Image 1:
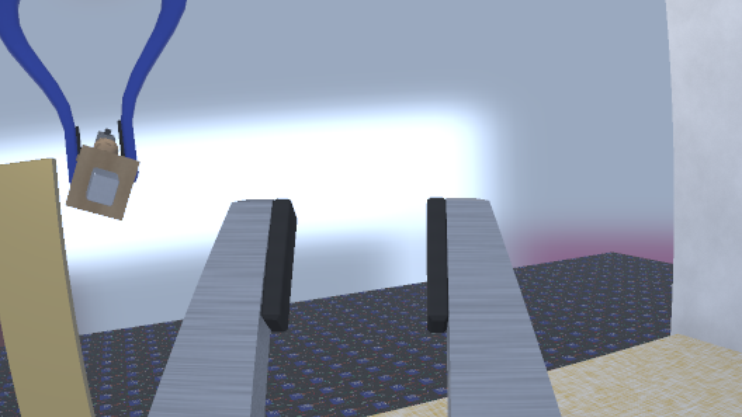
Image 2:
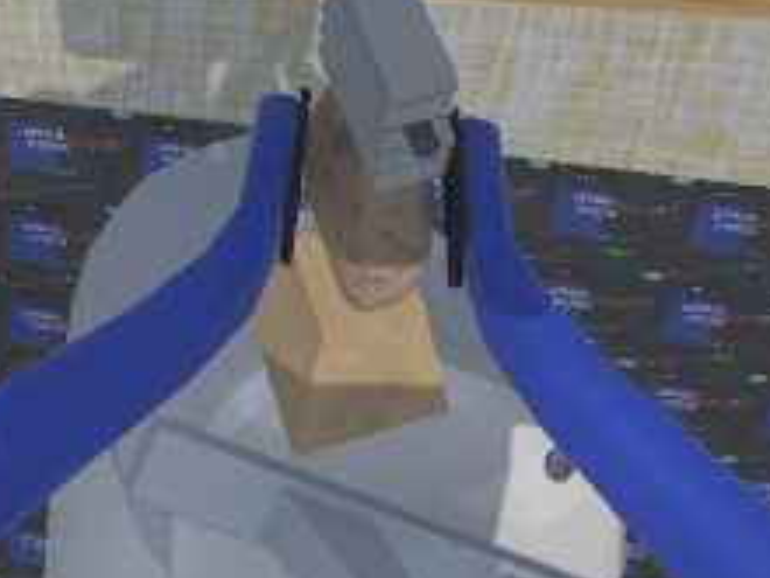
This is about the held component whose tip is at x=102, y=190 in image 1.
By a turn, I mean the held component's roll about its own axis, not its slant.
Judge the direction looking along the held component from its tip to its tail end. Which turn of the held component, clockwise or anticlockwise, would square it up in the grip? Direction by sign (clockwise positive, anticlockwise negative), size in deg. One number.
-24
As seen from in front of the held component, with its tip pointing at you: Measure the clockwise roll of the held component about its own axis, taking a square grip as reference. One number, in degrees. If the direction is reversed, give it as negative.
24
